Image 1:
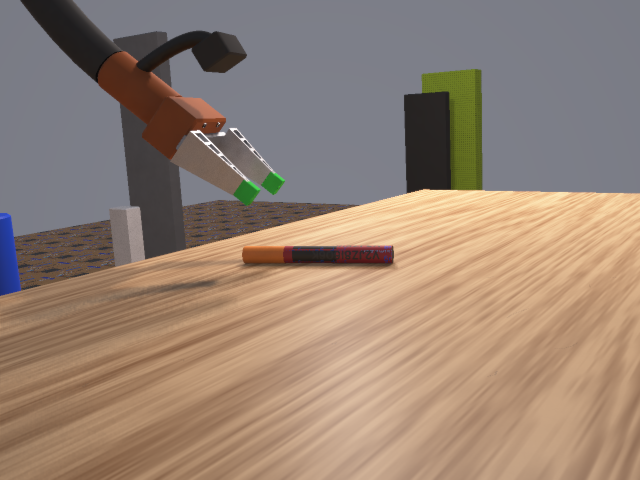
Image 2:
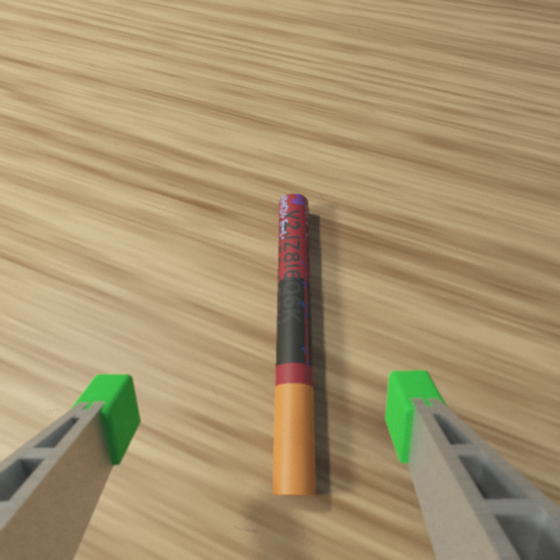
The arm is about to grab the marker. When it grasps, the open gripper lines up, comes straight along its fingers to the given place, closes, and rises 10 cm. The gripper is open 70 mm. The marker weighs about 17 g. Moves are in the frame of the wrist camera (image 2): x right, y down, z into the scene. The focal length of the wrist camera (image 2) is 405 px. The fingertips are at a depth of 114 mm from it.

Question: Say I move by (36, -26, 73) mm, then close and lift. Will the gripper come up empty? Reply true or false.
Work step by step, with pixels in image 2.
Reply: Open fingertips: (270, 297) and (423, 294)
Their height above the table: 13 mm
Way in: clear.
The fingers overlap it by 13 mm from their tips.
Width at the pads: 16 mm
Once gripped, the pads press on it about 20° from head-on.
Weight: about 17 g
Center of mass: (294, 323)
The pads can hold that.
Answer: false
